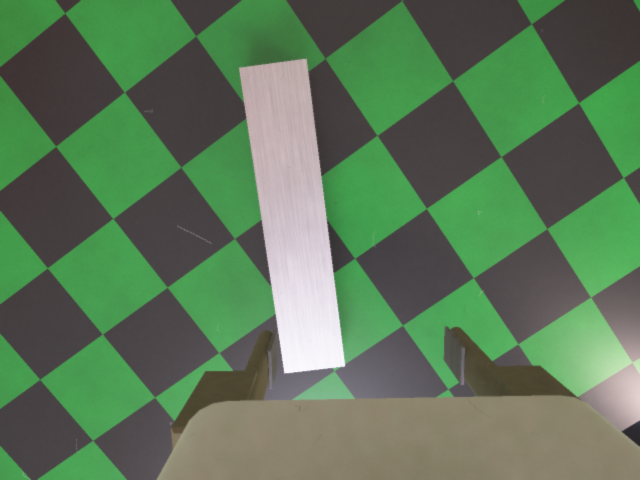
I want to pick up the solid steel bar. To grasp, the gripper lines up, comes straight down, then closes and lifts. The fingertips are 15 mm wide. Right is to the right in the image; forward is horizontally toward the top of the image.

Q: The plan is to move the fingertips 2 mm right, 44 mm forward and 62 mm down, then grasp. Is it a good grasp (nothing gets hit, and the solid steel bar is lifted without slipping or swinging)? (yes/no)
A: no

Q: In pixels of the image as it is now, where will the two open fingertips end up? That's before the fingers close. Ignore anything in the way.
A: [293, 224] and [417, 221]

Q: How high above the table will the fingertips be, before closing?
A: 8 mm

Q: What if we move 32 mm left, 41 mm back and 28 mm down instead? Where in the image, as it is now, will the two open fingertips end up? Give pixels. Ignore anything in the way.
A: [221, 401] and [358, 398]
